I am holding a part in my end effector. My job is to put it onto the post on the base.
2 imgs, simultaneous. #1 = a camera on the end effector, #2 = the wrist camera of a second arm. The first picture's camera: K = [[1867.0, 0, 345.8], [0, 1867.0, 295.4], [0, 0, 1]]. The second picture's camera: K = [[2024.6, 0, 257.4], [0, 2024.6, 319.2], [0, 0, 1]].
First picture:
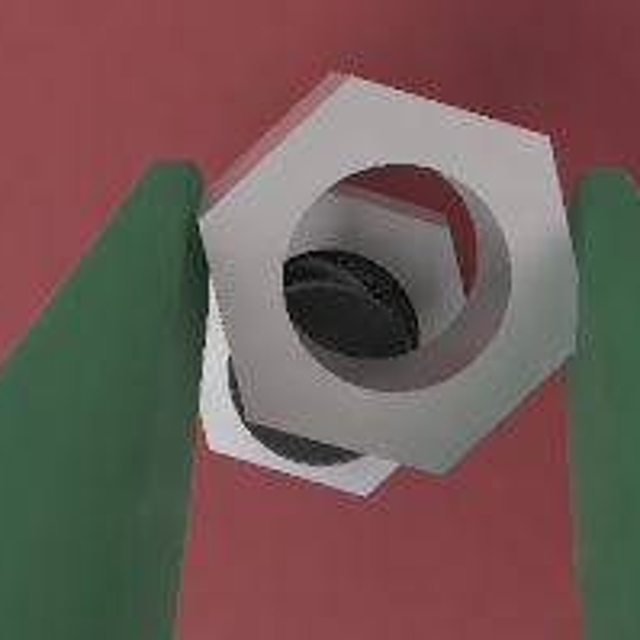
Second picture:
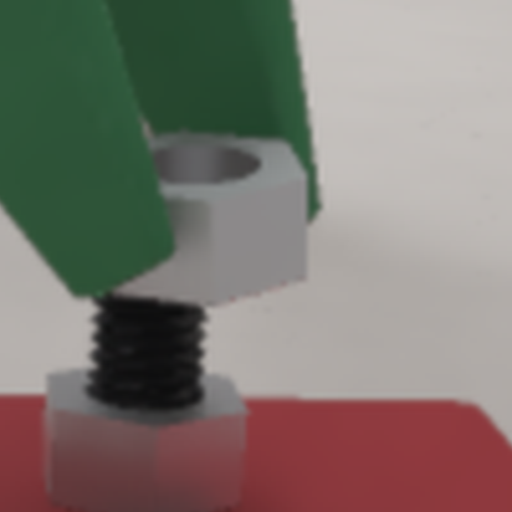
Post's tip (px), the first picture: [321, 375]
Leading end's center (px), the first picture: [374, 255]
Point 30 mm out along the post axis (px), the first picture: [304, 460]
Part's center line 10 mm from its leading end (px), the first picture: [391, 272]
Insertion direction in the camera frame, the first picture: [0.02, -0.14, 0.99]
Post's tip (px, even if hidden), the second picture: [152, 270]
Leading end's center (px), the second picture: [198, 266]
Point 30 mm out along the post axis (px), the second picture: [165, 45]
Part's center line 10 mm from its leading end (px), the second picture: [196, 191]
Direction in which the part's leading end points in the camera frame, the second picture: [0.00, 0.93, 0.37]
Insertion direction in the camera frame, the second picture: [-0.07, 0.96, 0.27]
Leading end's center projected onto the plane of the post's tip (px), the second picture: [196, 291]
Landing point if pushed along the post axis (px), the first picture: [374, 250]

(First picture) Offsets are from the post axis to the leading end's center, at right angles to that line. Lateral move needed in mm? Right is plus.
-4.3 mm

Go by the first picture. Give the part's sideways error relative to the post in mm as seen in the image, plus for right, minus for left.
+4.3 mm

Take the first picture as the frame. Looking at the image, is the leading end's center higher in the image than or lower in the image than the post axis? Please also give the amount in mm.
10.2 mm higher

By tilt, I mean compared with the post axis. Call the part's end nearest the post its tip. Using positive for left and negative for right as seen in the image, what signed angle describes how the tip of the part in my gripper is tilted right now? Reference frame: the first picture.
7.6°
